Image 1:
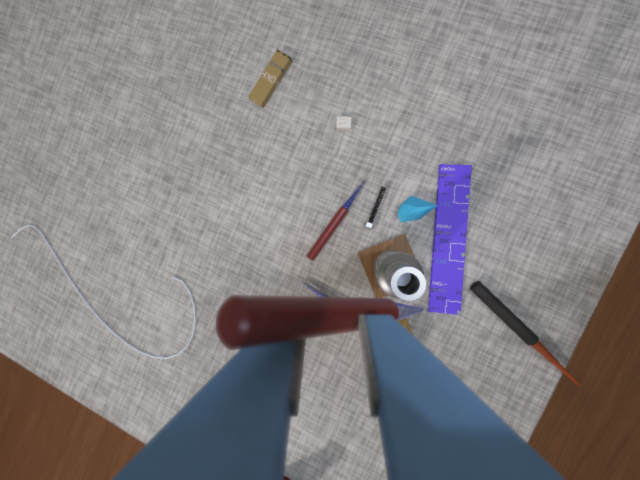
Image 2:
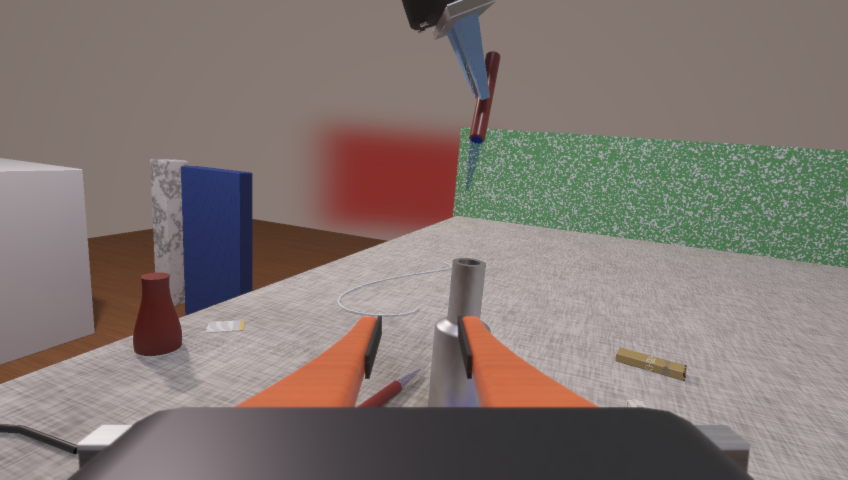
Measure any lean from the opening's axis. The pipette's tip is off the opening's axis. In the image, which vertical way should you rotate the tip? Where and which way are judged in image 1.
Up

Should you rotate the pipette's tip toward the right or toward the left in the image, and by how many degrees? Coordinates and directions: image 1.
Toward the left, 30.0°

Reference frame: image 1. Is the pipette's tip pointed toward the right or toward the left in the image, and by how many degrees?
Toward the right, 30.0°

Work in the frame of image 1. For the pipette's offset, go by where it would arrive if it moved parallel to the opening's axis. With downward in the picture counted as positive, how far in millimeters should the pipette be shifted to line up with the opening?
-5.6 mm
